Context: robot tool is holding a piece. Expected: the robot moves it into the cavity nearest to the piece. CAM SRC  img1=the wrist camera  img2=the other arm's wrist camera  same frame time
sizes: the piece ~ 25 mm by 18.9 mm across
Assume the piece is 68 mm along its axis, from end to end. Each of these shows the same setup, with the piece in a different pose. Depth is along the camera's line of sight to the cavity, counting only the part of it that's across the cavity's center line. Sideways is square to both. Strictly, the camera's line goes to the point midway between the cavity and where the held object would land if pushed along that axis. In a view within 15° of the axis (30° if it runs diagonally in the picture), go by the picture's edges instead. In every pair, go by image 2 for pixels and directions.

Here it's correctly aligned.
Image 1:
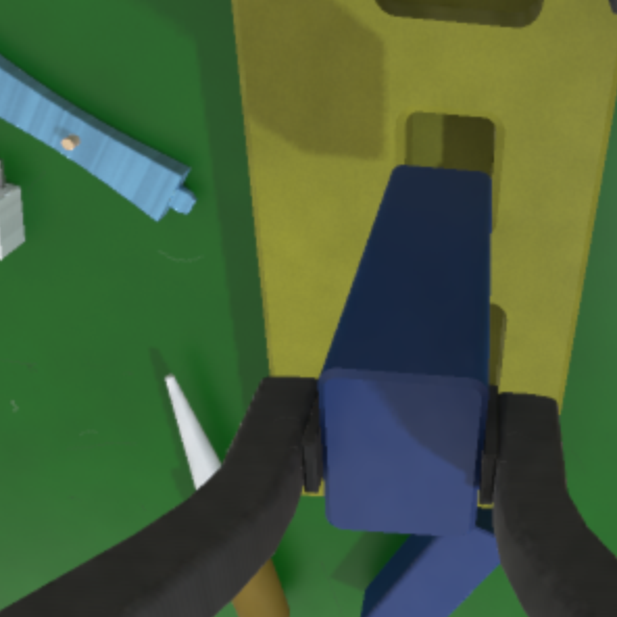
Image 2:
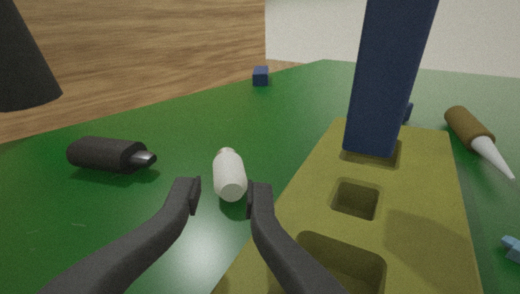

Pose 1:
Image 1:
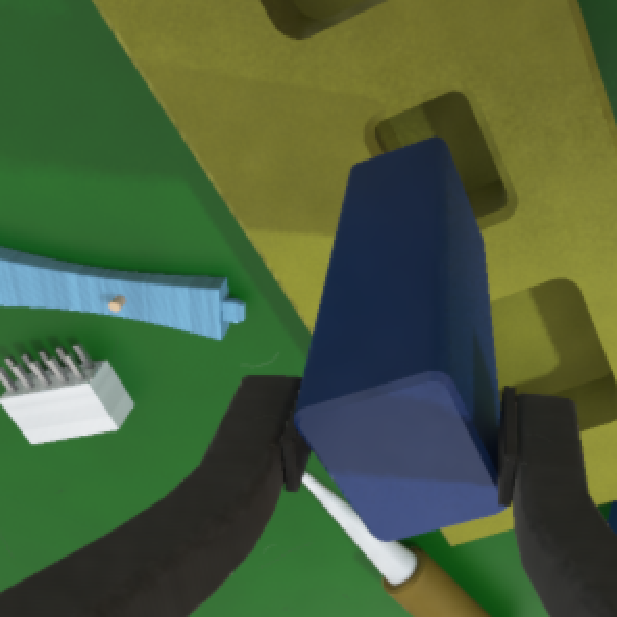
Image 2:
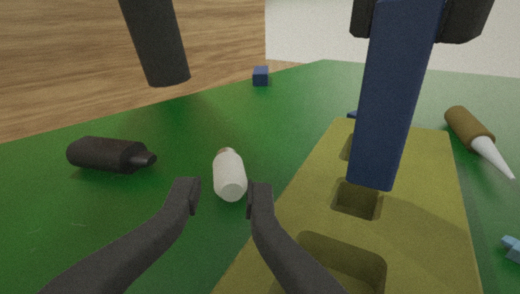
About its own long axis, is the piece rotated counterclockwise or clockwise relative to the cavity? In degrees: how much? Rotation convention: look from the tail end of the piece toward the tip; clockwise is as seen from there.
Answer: 4 deg clockwise
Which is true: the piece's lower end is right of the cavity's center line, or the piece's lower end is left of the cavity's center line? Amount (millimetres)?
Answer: 4.5 mm right
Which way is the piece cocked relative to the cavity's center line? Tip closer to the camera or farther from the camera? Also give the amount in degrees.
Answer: 4 deg closer

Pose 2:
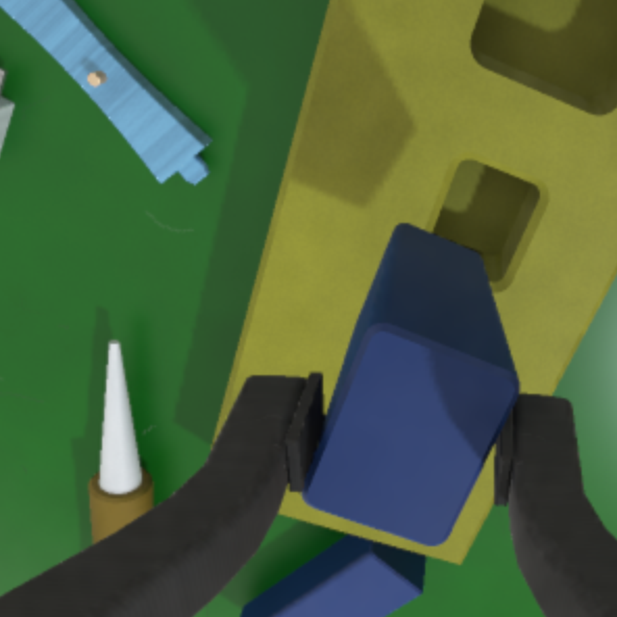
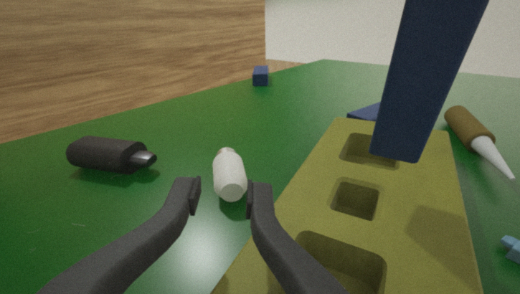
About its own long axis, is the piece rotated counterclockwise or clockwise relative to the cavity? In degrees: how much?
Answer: 2 deg clockwise
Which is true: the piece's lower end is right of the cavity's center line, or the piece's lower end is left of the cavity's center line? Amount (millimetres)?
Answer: 10.4 mm right
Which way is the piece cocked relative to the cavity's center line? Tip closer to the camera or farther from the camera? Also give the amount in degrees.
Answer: 11 deg farther

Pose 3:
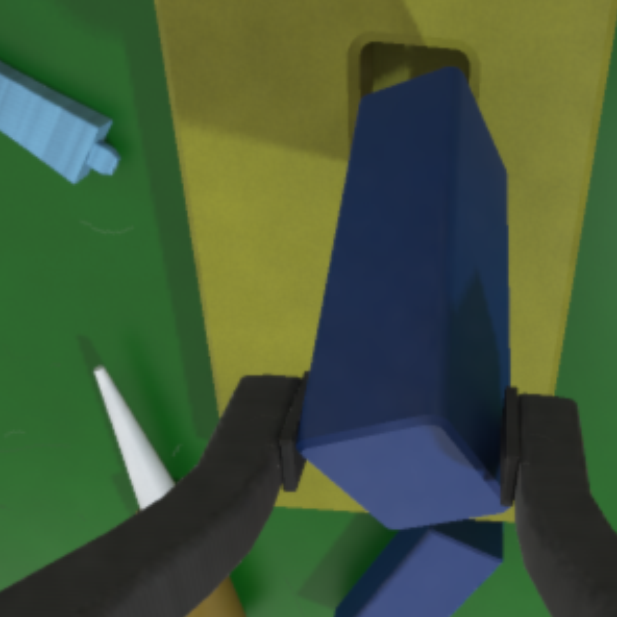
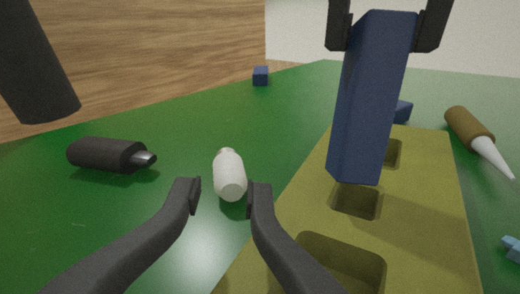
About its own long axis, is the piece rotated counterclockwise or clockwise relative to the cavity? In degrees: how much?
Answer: 25 deg counterclockwise
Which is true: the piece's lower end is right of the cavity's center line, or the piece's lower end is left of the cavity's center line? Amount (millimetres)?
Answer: 5.3 mm left
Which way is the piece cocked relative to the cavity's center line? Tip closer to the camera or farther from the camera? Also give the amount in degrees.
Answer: 19 deg closer

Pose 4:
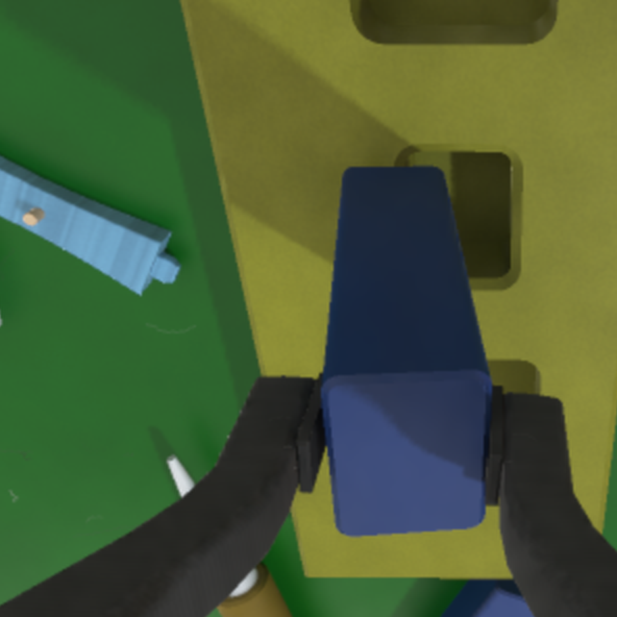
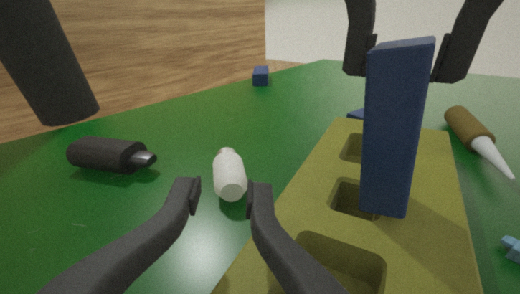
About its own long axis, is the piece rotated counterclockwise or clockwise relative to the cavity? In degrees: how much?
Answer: 3 deg clockwise
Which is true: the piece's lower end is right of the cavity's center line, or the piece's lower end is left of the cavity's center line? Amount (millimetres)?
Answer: 12.3 mm right
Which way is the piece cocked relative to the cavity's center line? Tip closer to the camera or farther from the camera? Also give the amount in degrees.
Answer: 0 deg

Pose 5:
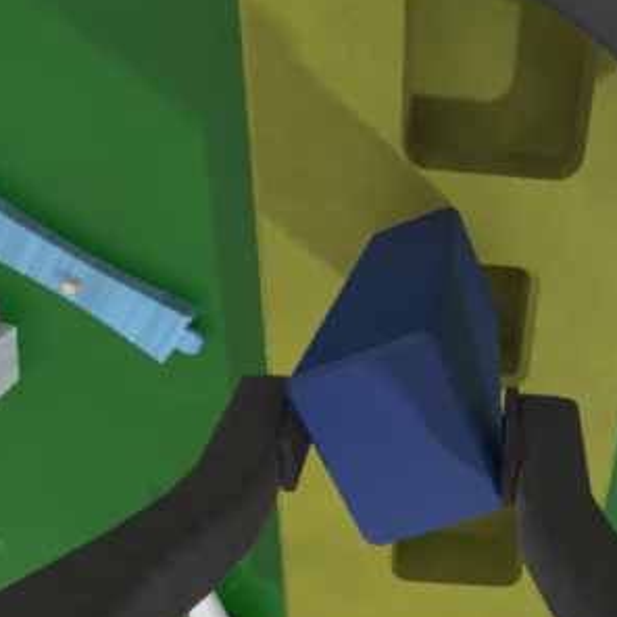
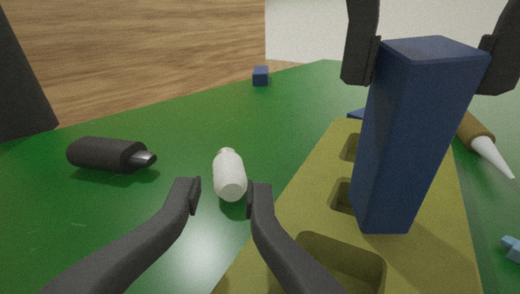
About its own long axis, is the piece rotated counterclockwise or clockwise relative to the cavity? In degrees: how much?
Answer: 25 deg counterclockwise
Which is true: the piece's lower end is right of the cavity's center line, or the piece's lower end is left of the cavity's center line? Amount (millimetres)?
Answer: 9.5 mm right
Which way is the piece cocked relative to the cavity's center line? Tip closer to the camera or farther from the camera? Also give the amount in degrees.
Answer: 6 deg farther
